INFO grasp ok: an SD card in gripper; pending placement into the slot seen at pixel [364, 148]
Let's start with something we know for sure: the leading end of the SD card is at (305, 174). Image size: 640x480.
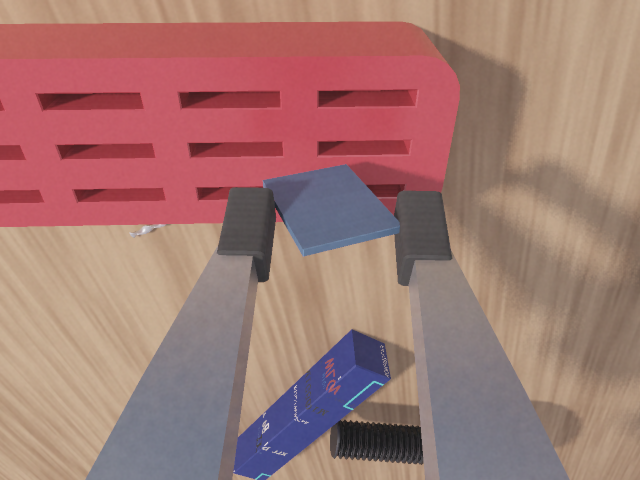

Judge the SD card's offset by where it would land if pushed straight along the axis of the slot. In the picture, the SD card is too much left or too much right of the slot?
Too much left
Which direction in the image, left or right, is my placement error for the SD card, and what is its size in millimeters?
Left, 17.2 mm
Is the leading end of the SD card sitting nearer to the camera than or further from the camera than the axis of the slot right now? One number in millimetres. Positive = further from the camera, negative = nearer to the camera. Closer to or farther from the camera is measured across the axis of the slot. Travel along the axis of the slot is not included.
0.1
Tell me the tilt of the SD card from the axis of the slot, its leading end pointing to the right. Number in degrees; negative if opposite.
-19
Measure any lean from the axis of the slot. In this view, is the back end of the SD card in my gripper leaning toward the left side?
No
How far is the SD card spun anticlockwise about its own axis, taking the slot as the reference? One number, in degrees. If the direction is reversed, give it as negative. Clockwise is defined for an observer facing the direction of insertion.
0
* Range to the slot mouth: 13.8 cm
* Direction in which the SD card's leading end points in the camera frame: [-0.36, -0.56, 0.75]
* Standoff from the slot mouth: 10.3 mm
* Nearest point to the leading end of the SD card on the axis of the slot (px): (368, 166)
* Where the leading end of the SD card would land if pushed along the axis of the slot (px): (305, 156)
